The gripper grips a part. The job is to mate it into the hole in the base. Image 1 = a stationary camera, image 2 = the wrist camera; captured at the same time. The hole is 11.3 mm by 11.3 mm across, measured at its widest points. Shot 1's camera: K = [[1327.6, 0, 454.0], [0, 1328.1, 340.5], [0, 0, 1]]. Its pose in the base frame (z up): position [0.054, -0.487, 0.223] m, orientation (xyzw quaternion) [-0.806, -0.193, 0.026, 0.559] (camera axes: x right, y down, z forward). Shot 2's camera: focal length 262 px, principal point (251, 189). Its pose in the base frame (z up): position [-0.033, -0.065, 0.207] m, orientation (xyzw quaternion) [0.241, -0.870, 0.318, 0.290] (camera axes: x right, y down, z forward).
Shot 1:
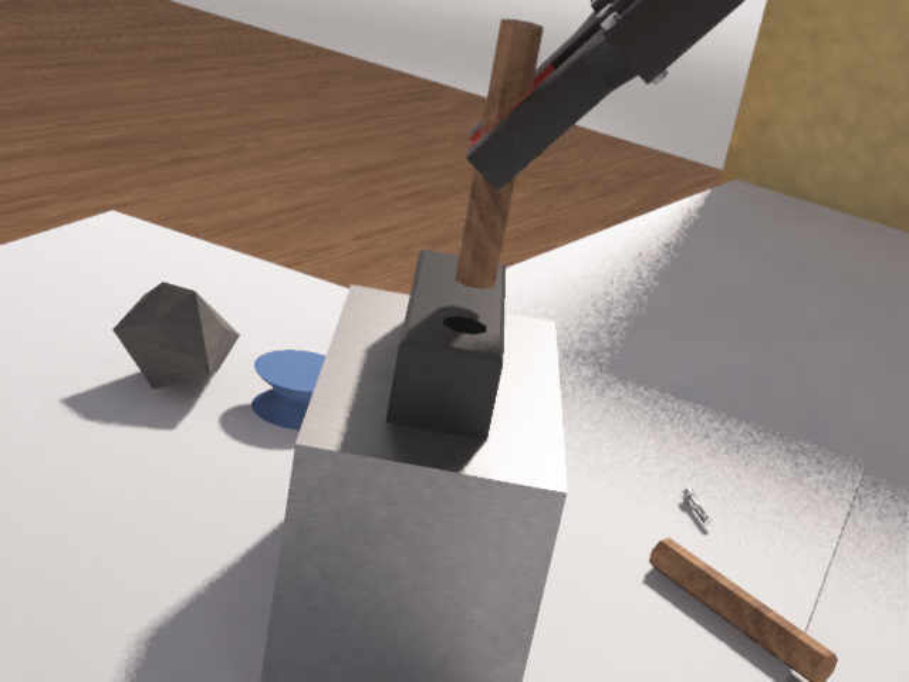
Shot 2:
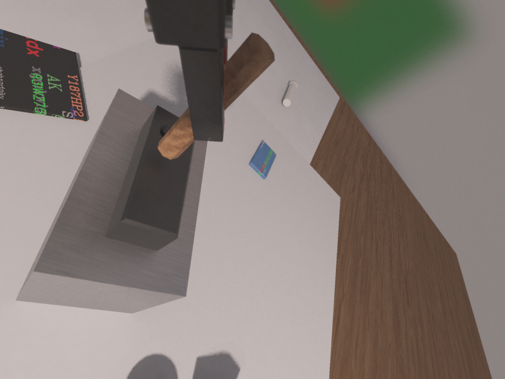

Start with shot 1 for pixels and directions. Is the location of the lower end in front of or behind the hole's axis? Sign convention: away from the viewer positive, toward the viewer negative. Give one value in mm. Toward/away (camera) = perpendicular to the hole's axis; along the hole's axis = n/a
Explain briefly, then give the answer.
Shot 1: lower end at (475, 280), hole at (464, 325)
Shot 2: lower end at (168, 149), hole at (170, 134)
Let g be the gap along the axis, d the offset away from shot 1's camera, and s the offset to the right in shot 1
s ≈ 0.4 mm
In shot 1 it looks 12.3 mm out along the axis: 0.93 g + 0.36 d = 12.3
In shot 2 it looks -6.4 mm out along the axis: 0.71 g - 0.67 d - 0.19 s = -6.4
Solving: g = 6.8 mm, d = 16.6 mm
Answer: +16.6
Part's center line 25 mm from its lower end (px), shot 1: (491, 192)
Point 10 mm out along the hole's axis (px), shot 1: (471, 289)
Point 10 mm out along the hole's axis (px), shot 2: (178, 124)
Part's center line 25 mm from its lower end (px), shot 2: (194, 121)
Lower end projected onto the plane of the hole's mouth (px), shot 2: (162, 156)
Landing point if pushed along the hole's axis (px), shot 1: (470, 303)

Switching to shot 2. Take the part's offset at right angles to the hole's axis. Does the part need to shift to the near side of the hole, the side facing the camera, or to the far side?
far

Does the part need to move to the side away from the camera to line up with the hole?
Yes
